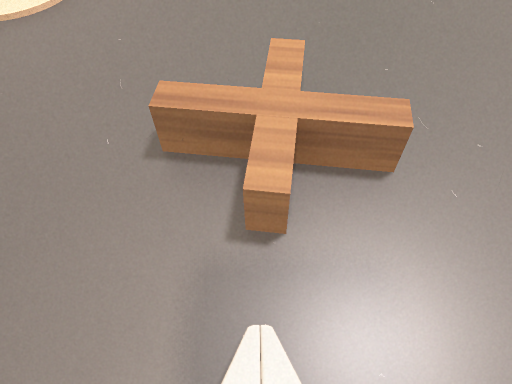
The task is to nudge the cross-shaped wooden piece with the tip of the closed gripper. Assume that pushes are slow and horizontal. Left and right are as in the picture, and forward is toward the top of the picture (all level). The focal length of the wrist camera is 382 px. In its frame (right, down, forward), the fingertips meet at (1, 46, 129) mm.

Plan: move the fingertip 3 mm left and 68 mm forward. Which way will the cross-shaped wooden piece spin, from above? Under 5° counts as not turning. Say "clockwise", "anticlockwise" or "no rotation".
clockwise
